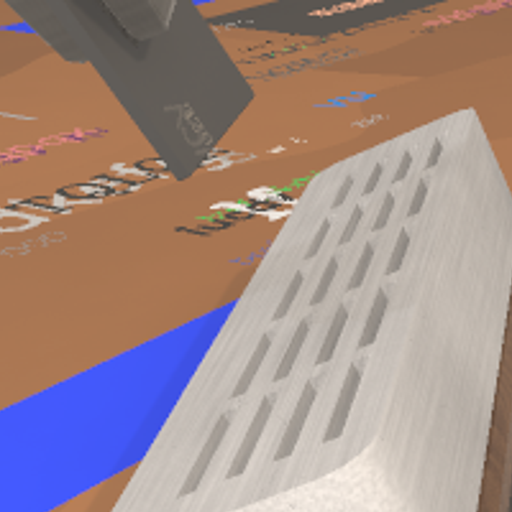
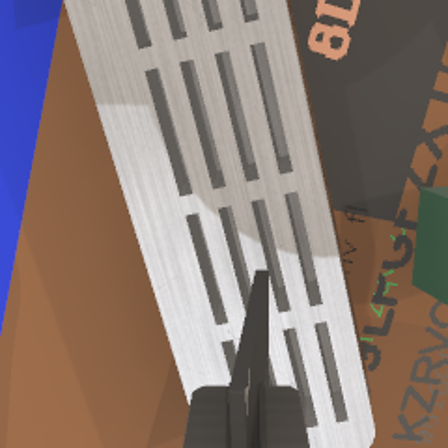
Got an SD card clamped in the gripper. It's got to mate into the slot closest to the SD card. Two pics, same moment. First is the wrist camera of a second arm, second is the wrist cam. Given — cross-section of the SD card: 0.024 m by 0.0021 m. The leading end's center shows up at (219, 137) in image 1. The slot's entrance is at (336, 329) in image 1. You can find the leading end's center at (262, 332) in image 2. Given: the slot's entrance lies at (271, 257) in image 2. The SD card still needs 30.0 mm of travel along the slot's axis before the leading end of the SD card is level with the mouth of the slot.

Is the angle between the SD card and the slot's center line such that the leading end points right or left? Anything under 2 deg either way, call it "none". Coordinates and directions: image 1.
Right
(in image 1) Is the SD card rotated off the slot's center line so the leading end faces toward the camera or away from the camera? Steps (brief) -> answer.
If it were straight, the SD card would be seen about 83° from end-on
It's seen about 80° from end-on
Its rear end leans 83 - 80 = 3° toward the camera, so its leading end points away from the camera
Answer: Away
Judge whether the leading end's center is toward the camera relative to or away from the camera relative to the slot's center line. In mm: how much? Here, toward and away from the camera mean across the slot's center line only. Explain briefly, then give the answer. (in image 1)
Image 1: leading end at (219, 137), slot at (336, 329)
Image 2: leading end at (262, 332), slot at (271, 257)
Let g be the gap along the axis, d the offset away from image 1's camera, and s the offset to the right in image 1
s ≈ -1.8 mm
In image 1 it looks 28.7 mm out along the axis: 0.96 g + 0.27 d = 28.7
In image 2 it looks 12.5 mm out along the axis: 0.37 g - 0.78 d - 0.5 s = 12.5
Solving: g = 30.1 mm, d = -0.6 mm
Answer: Toward, 0.6 mm
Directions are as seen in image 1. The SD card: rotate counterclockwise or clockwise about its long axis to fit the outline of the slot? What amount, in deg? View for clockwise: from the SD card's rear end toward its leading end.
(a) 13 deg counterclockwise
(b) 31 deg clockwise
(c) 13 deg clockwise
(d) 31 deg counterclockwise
a
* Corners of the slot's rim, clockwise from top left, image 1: (341, 301), (356, 295), (330, 359), (313, 366)
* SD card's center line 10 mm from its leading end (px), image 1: (171, 69)
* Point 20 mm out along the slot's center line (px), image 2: (270, 299)
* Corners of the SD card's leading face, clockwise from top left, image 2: (255, 268), (268, 269), (268, 390), (256, 389)
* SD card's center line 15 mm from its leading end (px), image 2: (252, 386)
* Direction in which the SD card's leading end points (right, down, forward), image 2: [0.12, -0.50, 0.86]
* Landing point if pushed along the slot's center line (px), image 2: (265, 263)
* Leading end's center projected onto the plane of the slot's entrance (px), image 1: (325, 335)
